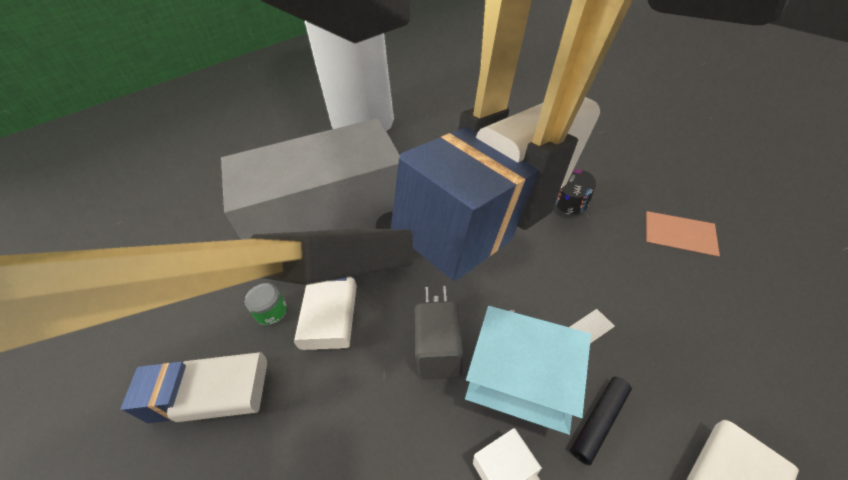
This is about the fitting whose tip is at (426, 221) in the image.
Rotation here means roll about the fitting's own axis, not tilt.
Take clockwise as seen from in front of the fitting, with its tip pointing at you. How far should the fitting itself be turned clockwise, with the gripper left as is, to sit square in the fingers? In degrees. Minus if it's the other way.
-5
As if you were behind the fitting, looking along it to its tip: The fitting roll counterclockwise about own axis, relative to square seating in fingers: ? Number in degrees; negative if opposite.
5
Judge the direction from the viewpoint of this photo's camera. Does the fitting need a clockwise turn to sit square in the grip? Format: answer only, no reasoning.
no
